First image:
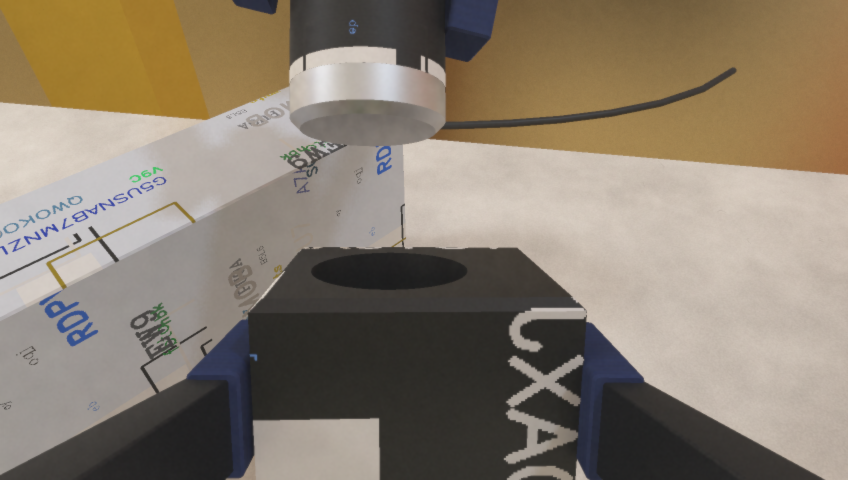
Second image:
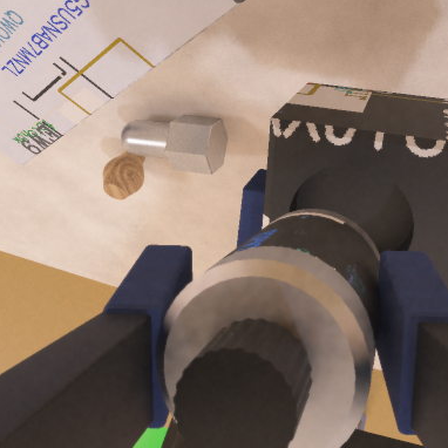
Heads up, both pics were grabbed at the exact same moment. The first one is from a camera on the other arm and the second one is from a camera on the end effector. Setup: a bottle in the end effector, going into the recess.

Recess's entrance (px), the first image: (389, 268)
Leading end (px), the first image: (368, 131)
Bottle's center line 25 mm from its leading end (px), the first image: (368, 13)
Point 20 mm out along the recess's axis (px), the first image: (390, 177)
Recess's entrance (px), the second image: (349, 224)
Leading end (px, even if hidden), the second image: (315, 276)
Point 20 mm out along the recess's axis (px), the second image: (340, 255)
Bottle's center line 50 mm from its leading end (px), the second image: (268, 353)
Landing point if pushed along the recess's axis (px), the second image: (333, 227)
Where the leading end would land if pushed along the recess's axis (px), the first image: (369, 270)
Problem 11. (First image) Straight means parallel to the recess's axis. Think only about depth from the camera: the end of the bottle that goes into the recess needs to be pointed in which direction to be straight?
Away from the camera
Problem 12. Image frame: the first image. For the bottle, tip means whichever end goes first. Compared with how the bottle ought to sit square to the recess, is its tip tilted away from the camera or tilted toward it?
Toward it
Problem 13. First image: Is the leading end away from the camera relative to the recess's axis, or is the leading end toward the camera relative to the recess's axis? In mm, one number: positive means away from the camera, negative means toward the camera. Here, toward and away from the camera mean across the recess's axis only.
-1.6
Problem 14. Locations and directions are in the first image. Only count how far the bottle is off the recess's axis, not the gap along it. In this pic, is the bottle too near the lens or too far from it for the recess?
Too near
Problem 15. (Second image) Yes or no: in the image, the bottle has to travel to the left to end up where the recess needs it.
No
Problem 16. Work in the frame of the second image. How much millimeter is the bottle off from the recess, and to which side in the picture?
4.0 mm to the left
